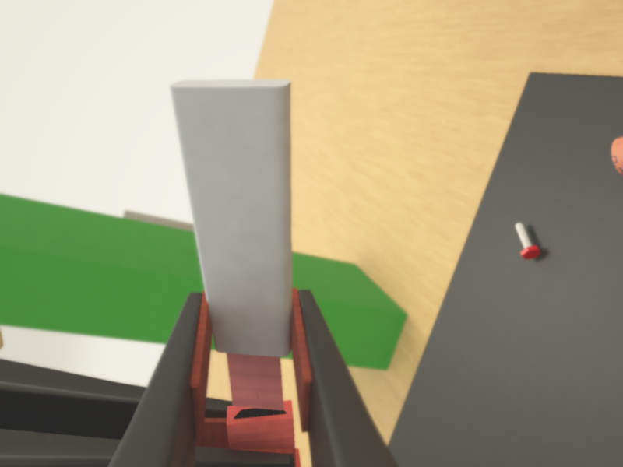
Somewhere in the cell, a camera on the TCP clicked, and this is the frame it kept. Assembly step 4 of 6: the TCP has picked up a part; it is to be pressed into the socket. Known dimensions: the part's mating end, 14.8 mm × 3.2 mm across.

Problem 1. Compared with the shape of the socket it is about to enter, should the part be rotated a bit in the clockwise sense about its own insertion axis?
No
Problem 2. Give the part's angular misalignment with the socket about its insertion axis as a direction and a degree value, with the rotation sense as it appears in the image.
clockwise 14 deg
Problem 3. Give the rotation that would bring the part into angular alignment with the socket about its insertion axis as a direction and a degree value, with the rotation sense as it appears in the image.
anticlockwise 14 deg
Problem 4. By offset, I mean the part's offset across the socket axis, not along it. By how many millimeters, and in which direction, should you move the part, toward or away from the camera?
2 mm away from the camera
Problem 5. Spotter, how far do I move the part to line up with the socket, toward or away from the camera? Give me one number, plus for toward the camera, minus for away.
-2 mm
